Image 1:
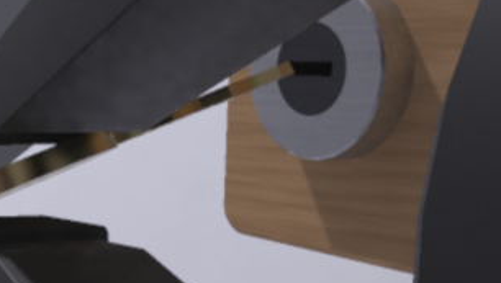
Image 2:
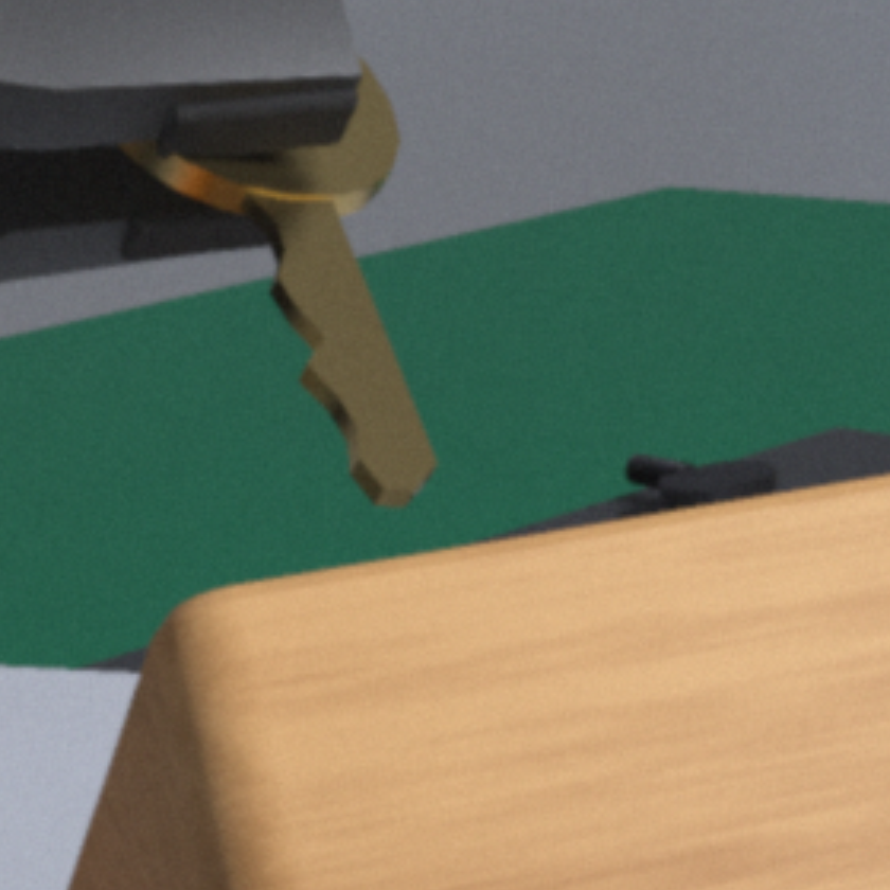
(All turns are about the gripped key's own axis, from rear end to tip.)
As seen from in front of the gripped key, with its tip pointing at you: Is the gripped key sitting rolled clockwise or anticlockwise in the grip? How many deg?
15° clockwise

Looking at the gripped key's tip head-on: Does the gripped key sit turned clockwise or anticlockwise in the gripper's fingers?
Clockwise

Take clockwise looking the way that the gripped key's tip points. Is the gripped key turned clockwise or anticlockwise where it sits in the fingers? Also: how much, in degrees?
15° anticlockwise
